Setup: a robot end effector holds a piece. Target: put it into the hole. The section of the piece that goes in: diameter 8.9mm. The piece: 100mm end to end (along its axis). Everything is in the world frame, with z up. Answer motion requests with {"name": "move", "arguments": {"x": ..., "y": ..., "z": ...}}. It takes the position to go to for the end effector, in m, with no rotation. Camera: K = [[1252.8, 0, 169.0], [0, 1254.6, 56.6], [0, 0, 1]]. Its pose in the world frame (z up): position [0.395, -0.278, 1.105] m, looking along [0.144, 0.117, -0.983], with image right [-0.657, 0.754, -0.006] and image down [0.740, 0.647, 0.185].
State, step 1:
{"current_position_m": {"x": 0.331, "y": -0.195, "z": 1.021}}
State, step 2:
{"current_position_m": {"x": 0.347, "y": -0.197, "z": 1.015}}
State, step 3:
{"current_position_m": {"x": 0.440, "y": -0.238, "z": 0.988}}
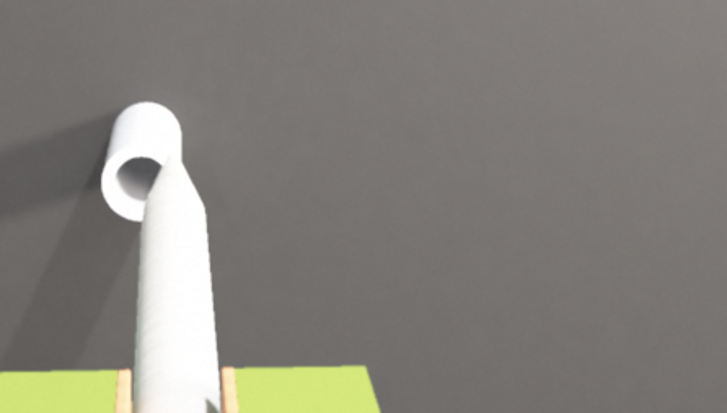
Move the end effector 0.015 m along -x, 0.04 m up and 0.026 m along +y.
{"name": "move", "arguments": {"x": 0.425, "y": -0.212, "z": 1.028}}
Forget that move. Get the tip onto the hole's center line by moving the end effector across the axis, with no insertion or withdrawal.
{"name": "move", "arguments": {"x": 0.449, "y": -0.237, "z": 0.988}}
